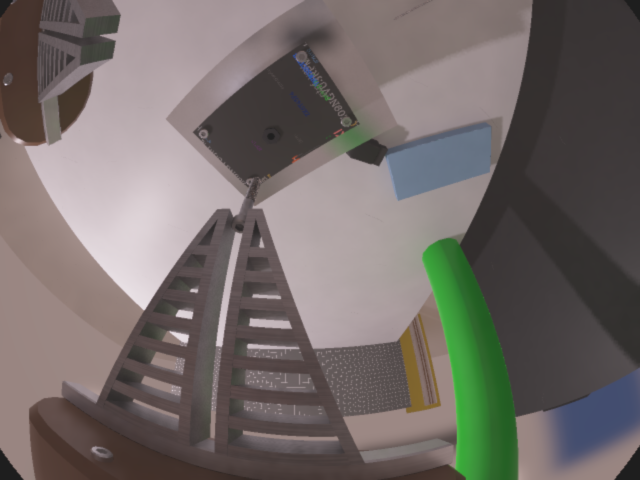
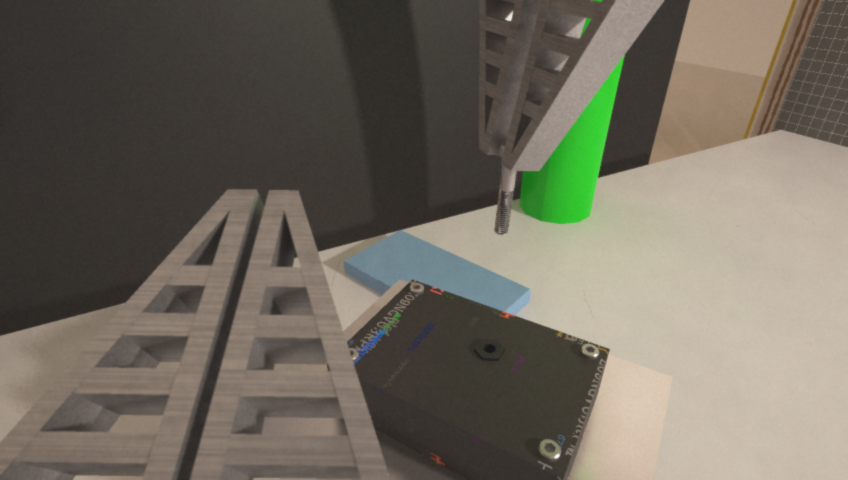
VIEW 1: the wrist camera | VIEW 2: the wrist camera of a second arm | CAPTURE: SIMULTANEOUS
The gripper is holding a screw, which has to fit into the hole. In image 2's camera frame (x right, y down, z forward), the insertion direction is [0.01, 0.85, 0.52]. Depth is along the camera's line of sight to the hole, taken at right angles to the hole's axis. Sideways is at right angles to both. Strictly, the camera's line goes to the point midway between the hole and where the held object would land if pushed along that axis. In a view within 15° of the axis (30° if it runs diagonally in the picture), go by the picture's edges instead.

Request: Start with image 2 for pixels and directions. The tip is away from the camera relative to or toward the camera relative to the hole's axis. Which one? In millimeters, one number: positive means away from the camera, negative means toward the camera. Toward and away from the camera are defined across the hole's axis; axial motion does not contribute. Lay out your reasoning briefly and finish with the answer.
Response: Image 2: tip at [501, 231], hole at [489, 348]
Image 1: tip at [256, 180], hole at [270, 136]
Let g be the gap along the axis, d the offset away from image 2's camera, and s the offset to the right in image 2
s ≈ 0.5 mm
In image 2 it looks 32.5 mm out along the axis: 0.72 g + 0.7 d = 32.5
In image 1 it looks 0.3 mm across the axis (right is positive): 0.98 d - 0.22 s = 0.3
Solving: g = 44.7 mm, d = 0.4 mm
Answer: 0.4
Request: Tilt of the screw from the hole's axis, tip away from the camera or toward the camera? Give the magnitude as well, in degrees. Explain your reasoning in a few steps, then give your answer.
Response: If it were straight, the screw would be seen about 60° from end-on
It's seen about 58° from end-on
Its rear end leans 60 - 58 = 2° toward the camera, so its tip points away from the camera
Answer: away, 2°
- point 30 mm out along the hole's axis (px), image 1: [262, 161]
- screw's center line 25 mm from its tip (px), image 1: [240, 225]
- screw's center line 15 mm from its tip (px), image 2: [507, 184]
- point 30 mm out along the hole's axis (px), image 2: [495, 275]
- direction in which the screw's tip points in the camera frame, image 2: [-0.02, 0.84, 0.55]
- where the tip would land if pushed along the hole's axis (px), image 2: [490, 347]
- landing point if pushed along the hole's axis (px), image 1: [271, 137]
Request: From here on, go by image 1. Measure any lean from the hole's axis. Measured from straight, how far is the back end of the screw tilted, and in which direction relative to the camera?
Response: 2°, away from the camera
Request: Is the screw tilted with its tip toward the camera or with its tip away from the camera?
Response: It's tilted 2° with its tip toward the camera.
